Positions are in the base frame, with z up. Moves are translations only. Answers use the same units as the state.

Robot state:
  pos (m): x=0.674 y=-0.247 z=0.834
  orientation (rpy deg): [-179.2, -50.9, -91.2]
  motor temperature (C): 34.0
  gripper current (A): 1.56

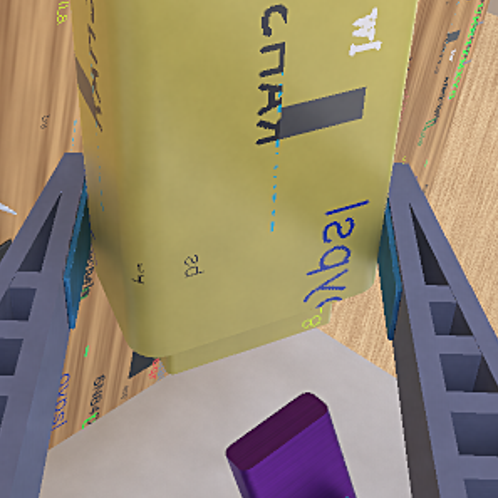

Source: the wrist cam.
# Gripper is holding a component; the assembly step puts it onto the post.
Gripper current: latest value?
1.56 A
